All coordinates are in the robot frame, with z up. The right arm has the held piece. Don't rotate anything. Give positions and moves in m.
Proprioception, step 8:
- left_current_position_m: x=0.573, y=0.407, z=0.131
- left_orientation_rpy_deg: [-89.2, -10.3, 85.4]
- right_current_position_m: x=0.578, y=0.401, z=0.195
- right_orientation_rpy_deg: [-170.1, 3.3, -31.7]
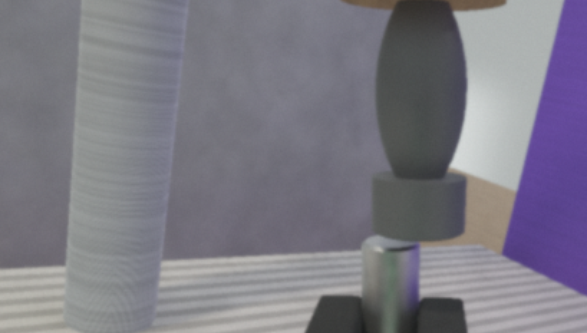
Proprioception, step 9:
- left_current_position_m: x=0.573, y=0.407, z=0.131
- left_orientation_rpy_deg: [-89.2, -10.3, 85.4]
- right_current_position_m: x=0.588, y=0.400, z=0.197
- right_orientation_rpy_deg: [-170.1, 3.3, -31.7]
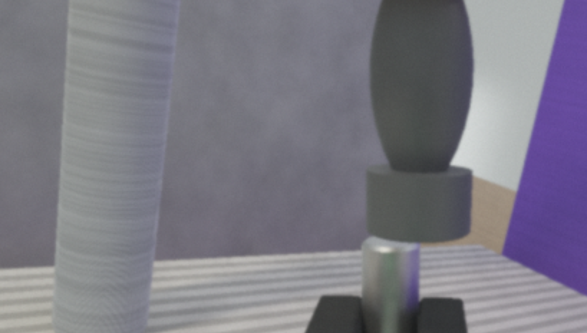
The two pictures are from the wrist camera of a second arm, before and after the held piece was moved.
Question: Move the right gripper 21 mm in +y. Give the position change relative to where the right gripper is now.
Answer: x=0.000, y=0.021, z=0.000
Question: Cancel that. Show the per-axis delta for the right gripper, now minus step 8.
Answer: x=0.010, y=-0.001, z=0.002
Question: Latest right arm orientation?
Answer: [-170.1, 3.3, -31.7]
